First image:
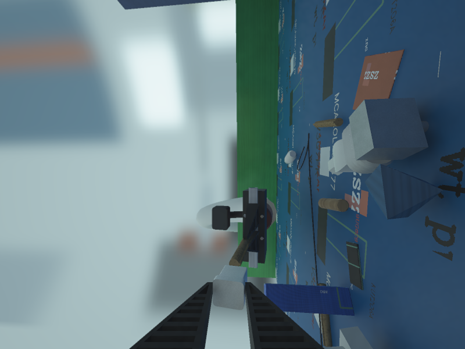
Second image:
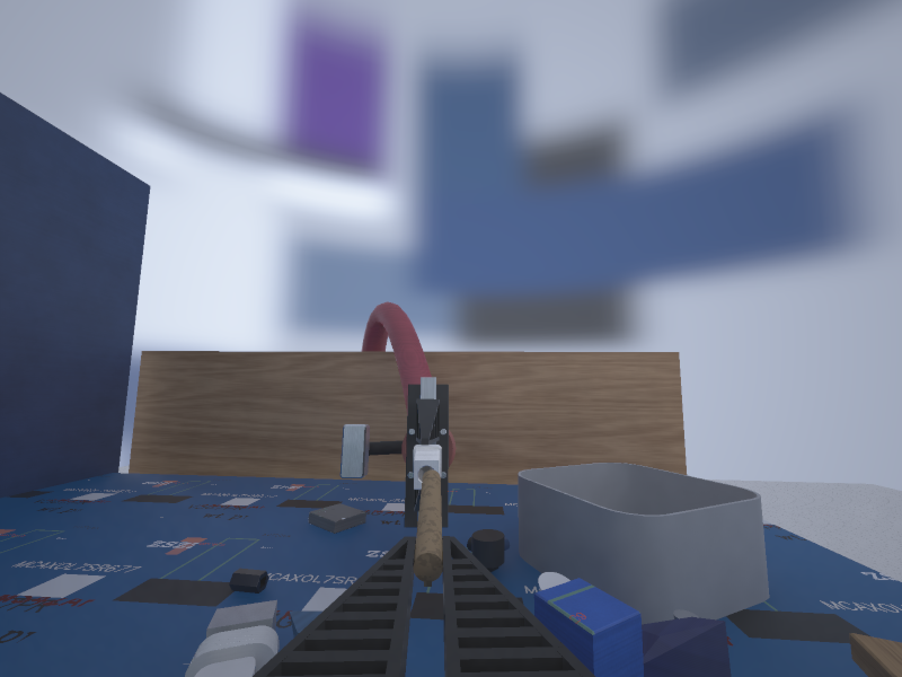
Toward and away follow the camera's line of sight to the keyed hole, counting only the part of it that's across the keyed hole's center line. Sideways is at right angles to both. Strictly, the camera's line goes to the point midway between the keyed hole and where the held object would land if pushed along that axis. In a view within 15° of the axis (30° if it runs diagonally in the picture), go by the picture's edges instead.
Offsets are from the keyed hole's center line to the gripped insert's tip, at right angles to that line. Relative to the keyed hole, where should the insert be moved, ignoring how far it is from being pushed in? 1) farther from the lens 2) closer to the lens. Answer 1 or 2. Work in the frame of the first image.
2

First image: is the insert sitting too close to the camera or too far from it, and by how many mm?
too far from the camera, 5.8 mm

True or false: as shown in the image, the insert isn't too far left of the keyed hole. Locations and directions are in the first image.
False

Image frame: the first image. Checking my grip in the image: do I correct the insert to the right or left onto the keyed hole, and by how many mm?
Right, 5.2 mm

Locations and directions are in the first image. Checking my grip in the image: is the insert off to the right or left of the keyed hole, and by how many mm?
Left, 5.2 mm
